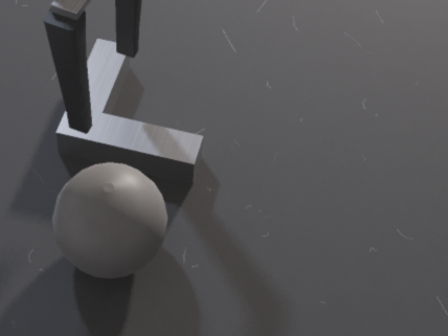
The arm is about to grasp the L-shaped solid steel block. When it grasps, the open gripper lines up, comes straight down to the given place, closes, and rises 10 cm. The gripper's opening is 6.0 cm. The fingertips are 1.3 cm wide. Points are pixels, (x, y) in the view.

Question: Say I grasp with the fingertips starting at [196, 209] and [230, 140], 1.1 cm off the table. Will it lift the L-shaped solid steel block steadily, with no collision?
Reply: No
